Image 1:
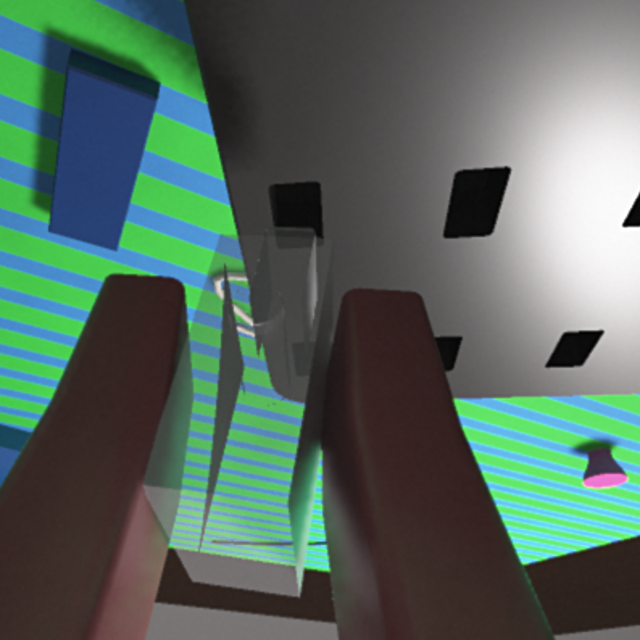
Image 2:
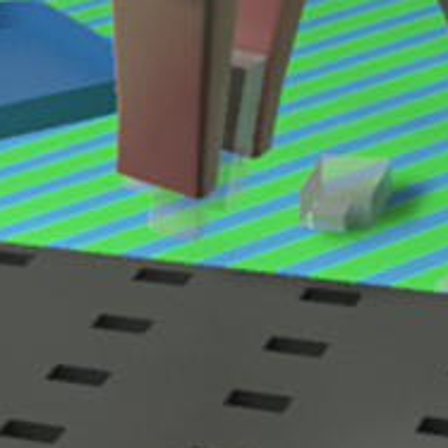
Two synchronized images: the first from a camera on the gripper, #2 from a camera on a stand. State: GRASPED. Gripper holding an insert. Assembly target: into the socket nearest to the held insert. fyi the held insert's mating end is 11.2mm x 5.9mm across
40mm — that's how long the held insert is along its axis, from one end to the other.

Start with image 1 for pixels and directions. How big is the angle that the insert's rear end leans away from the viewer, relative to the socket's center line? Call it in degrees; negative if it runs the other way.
-7.2
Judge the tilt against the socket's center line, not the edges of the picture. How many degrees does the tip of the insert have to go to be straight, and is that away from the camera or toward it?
7.2°, toward the camera
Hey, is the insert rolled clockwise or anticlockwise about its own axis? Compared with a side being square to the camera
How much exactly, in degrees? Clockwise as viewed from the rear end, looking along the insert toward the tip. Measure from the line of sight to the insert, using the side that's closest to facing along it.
anticlockwise, 12.3 deg
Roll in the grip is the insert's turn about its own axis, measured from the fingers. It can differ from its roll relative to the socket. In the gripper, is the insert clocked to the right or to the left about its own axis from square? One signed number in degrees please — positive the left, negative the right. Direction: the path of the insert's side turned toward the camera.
7.8
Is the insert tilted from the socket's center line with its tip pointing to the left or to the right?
right
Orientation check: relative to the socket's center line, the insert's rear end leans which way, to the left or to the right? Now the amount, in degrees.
left, 7.7 deg
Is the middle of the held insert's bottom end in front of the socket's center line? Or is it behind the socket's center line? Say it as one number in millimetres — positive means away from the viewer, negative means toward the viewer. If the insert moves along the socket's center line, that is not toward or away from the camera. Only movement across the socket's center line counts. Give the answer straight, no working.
-3.5
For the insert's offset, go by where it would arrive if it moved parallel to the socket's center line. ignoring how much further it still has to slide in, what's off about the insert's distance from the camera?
it's too close
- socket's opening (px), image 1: (297, 217)
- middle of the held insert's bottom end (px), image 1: (294, 259)
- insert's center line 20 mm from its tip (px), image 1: (267, 383)
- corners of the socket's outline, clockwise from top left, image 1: (267, 184), (320, 180), (324, 246), (277, 249)
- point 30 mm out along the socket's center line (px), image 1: (293, 407)
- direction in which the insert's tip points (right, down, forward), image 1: [0.18, -0.84, 0.52]
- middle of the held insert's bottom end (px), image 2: (176, 233)
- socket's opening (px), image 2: (162, 276)
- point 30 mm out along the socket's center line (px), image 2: (158, 145)
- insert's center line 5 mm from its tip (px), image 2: (180, 211)
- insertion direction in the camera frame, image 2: [0.09, 0.87, 0.48]
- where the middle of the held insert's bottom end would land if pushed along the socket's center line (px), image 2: (178, 278)
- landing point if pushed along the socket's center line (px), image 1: (295, 197)
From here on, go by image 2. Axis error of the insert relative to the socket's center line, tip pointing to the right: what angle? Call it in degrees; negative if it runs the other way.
-9.8
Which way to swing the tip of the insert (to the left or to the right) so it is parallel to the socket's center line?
right
